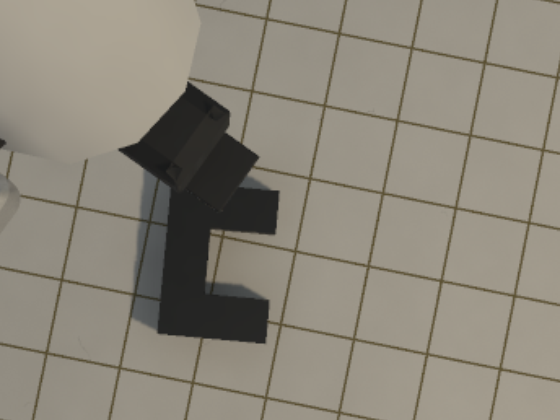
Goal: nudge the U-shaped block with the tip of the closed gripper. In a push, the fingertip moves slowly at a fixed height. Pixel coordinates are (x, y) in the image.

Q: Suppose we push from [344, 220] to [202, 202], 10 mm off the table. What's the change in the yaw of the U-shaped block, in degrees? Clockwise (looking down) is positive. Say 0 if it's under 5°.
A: -40
